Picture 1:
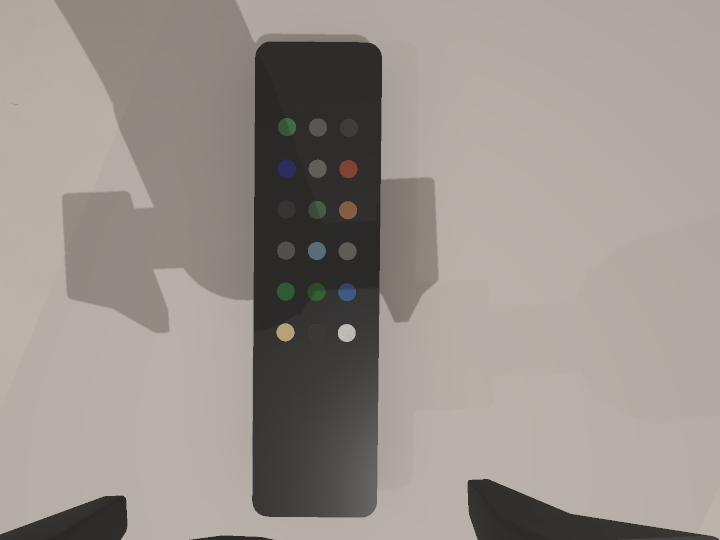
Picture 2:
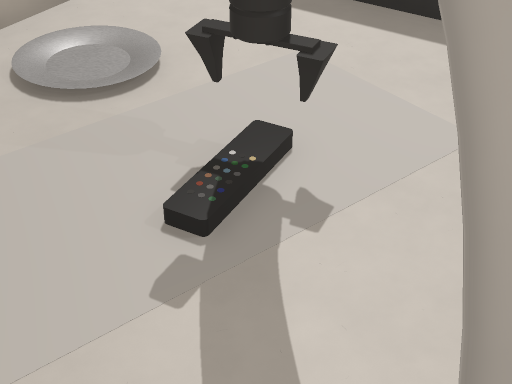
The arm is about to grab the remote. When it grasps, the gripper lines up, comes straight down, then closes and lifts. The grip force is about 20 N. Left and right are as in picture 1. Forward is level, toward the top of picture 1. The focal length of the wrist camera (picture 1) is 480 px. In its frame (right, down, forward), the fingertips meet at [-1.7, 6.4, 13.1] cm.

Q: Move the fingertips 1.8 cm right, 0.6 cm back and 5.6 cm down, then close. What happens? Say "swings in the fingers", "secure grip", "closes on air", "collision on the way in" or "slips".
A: closes on air

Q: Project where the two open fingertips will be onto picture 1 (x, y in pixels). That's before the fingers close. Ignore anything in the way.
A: [241, 453] and [480, 442]
